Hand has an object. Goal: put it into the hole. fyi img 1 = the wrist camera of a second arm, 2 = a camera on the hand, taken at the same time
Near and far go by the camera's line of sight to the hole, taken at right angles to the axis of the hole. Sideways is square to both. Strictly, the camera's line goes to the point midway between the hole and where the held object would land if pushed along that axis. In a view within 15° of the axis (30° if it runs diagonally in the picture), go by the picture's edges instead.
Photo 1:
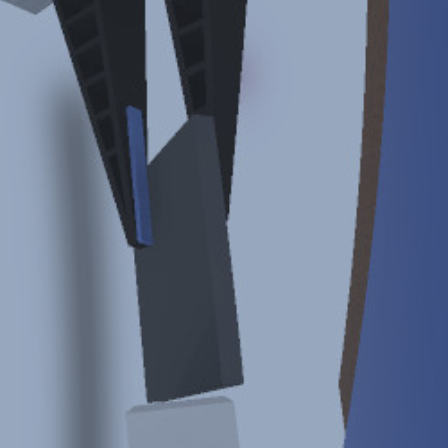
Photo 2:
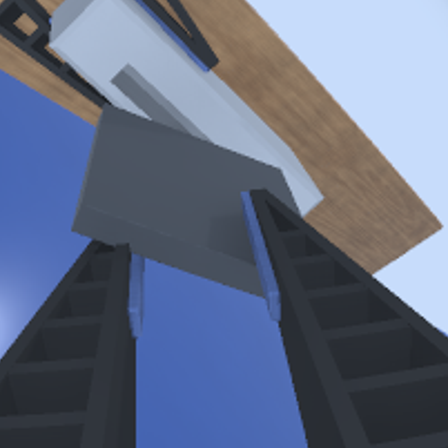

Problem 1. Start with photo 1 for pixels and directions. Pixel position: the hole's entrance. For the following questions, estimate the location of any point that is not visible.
(193, 427)
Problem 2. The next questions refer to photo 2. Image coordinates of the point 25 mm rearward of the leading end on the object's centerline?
(195, 183)
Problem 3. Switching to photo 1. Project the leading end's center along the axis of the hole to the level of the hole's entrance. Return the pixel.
(193, 427)
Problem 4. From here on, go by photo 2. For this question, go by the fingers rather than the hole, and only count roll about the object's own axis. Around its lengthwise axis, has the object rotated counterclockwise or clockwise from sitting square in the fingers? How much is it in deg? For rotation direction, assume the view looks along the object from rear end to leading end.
29° clockwise
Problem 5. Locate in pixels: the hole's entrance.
(185, 133)
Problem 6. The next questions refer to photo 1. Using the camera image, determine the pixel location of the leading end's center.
(189, 394)
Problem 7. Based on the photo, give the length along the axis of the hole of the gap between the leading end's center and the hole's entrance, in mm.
7.9
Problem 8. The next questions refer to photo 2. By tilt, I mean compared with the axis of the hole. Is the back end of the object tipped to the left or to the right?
left
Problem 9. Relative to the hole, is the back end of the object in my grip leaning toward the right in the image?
No
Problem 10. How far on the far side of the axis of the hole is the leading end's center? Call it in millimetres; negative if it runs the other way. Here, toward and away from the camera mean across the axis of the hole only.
0.0
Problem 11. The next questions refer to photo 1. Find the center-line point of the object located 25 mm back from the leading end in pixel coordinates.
(179, 292)
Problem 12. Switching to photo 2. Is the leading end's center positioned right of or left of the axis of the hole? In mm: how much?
0.0 mm
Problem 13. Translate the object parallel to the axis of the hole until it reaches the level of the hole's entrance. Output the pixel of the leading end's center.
(185, 133)
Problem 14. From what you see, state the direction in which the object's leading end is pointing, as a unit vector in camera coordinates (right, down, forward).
[-0.02, -0.28, 0.96]
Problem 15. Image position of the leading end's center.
(190, 146)
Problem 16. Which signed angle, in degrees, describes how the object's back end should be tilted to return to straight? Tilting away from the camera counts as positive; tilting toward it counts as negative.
+6°
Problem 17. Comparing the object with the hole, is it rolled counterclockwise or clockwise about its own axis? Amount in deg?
24° counterclockwise
